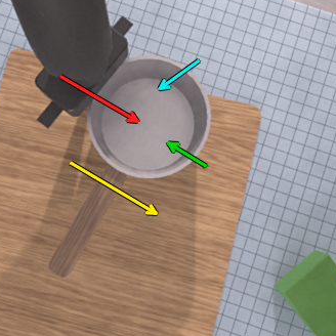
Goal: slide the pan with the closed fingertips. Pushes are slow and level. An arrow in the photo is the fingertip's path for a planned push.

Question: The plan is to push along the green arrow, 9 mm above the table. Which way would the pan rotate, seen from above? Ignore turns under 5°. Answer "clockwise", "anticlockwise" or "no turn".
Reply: no turn
